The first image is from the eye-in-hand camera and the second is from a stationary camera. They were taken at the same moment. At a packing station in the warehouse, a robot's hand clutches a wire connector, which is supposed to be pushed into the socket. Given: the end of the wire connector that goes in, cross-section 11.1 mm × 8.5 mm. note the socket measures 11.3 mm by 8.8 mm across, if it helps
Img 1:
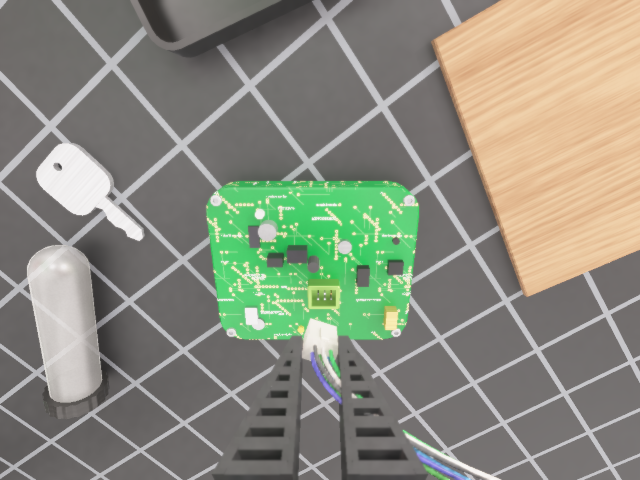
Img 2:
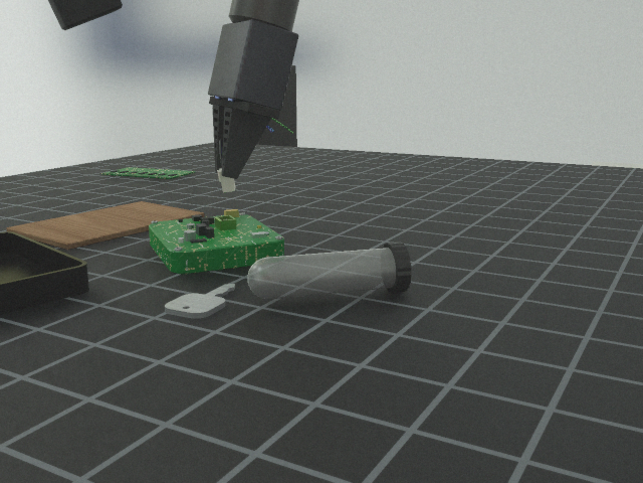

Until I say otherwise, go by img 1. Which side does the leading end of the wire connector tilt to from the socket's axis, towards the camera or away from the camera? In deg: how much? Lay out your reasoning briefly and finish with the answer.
Leading end at (320, 331)
10 mm back along its center line: (320, 344)
If it were straight, that would be at (320, 347)
The difference has a component of 3.3 px towards the camera
At about 2.15 px/mm, that's 3.3 / 2.15 = 1.5 mm
Its rear end leans asin(1.5 / 10) = 9° that way, so its leading end points away from the camera
So: 9 deg away
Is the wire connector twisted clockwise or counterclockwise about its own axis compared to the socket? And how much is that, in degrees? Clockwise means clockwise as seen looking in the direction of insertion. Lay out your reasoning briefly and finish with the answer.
Across its leading end, its midline runs from (307, 327) to (332, 335)
Matched to the socket, that would run from (306, 331) to (333, 331)
So it's rolled about 19° clockwise
So: 19 deg clockwise
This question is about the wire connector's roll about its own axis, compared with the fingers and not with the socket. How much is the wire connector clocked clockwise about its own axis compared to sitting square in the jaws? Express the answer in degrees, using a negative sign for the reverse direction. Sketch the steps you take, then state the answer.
Across its leading end, its midline runs from (307, 327) to (332, 335)
Square in the fingers, that would run from (306, 331) to (333, 331)
So it's rolled about 19° clockwise
So: 19
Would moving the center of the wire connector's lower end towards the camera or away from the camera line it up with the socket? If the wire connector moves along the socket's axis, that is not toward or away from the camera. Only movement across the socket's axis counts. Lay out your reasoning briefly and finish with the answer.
Img 1: leading end at (320, 331), socket at (323, 298)
Img 2: leading end at (229, 190), socket at (225, 218)
Let g be the gap along the axis, d the offset away from img 1's camera, and s the offset to the right in img 1
s ≈ -1.8 mm
In img 1 it looks 13.3 mm out along the axis: 0.51 g + 0.86 d + 0.01 s = 13.3
In img 2 it looks 19.7 mm out along the axis: 0.98 g + 0.06 d + 0.21 s = 19.7
Solving: g = 20.3 mm, d = 3.5 mm
So: Towards
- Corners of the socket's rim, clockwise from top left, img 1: (311, 289), (336, 289), (335, 306), (311, 306)
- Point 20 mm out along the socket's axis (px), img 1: (324, 323)
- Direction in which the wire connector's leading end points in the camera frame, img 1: [0.00, -0.21, 0.98]
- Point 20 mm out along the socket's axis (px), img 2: (224, 190)
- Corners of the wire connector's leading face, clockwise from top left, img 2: (224, 189), (235, 187), (235, 191), (223, 193)
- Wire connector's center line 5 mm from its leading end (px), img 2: (228, 183)
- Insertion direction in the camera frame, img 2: [0.01, 0.97, 0.25]
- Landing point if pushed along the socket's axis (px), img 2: (230, 218)
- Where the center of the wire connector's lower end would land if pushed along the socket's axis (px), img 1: (320, 304)
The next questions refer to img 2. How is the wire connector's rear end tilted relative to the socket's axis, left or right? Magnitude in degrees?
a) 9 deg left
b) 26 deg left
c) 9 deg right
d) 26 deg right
a
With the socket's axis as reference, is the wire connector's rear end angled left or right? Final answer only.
Left
